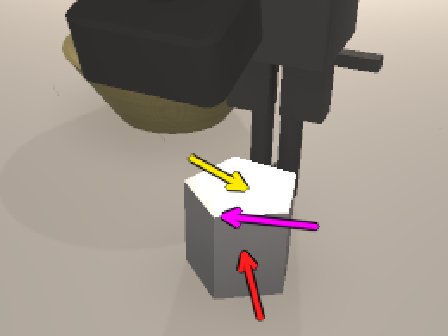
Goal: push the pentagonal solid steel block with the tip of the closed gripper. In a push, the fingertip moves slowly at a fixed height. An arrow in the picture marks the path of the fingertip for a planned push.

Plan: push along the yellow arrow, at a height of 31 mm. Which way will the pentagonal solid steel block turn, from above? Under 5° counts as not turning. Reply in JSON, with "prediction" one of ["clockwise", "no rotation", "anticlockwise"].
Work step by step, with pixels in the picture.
The push goes from [191, 158] to [244, 187].
In the picture, it goes mostly right.
The center of mass is at [242, 228]. Projected to the push's height, it's at [242, 210].
The push's line passes above the center of mass.
Pushing right, above the center of mass, turns it clockwise.
Answer: {"prediction": "clockwise"}
